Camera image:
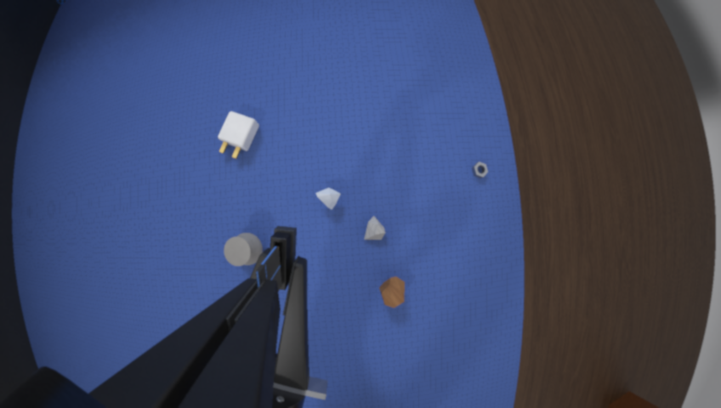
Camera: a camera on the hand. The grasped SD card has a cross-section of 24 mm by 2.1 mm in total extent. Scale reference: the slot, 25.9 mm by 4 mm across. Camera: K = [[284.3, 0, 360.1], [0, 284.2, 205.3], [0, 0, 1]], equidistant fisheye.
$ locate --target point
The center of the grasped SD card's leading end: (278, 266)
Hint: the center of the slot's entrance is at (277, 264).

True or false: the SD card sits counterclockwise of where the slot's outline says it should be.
True.
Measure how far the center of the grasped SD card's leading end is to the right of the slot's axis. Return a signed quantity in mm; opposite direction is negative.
0.8
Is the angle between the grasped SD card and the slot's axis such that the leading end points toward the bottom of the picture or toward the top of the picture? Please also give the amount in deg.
5° up
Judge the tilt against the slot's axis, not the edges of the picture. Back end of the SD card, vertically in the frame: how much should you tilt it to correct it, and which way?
5°, up
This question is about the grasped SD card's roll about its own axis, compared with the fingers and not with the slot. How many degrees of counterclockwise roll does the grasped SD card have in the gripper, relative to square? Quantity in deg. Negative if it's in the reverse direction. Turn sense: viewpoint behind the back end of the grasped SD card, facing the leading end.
-1
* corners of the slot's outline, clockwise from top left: (274, 242), (281, 243), (280, 285), (274, 285)
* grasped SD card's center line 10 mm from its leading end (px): (273, 273)
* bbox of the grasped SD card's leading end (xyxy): [275, 246, 282, 285]
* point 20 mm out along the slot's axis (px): (268, 277)
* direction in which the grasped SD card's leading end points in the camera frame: [0.00, -0.22, 0.98]
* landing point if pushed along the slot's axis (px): (279, 265)
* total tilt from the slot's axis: 5°
